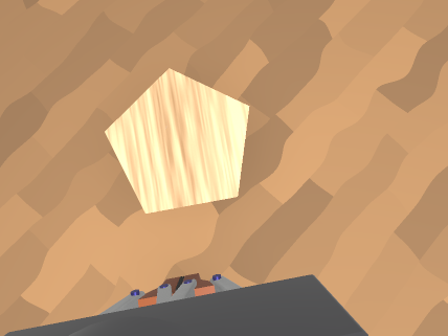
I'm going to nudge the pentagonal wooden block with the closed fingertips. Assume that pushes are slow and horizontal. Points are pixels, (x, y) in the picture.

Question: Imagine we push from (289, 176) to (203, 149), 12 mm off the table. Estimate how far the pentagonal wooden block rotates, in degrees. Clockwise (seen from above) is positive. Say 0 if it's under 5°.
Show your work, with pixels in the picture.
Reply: In the picture, it goes mostly left.
The center of mass is at (183, 143).
The push's line passes through the center of mass.
Pushing left, through the center of mass, slides it with almost no turn.
Answer: 0
